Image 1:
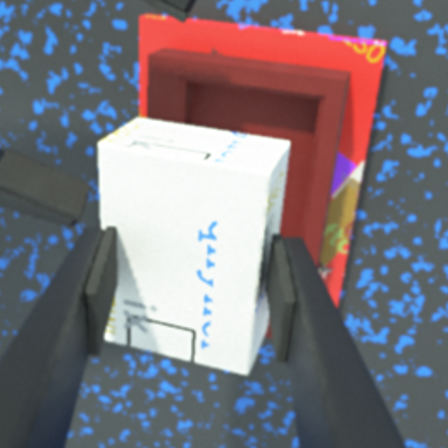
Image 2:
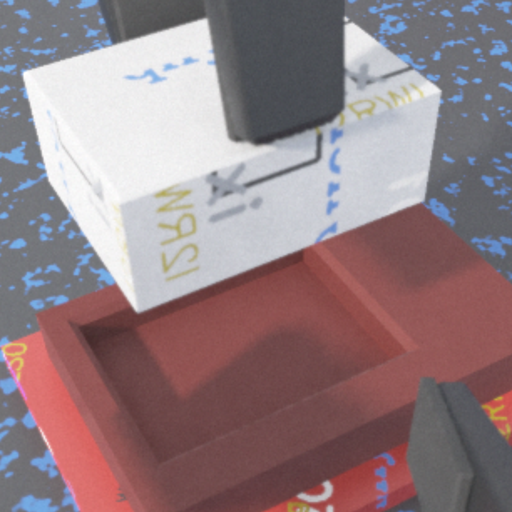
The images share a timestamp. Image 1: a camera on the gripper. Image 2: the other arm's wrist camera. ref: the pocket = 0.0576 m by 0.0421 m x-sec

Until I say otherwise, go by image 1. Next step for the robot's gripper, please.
It's lined up and straight, so guide it straight in.
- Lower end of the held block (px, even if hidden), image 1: (206, 227)
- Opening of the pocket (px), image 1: (242, 180)
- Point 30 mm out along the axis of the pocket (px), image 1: (214, 216)
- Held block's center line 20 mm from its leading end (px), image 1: (180, 261)
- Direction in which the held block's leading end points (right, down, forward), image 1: [0.29, -0.43, 0.85]
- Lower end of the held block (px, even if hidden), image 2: (232, 193)
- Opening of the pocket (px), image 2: (239, 333)
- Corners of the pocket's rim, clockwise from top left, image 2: (76, 321), (304, 233), (408, 346), (158, 458)
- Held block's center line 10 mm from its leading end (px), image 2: (230, 145)
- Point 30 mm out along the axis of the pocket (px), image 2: (233, 223)
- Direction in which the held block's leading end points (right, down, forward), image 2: [0.03, 0.65, 0.76]
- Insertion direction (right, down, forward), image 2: [0.03, 0.64, 0.76]
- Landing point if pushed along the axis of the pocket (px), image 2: (240, 333)
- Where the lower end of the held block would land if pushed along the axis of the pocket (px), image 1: (242, 180)
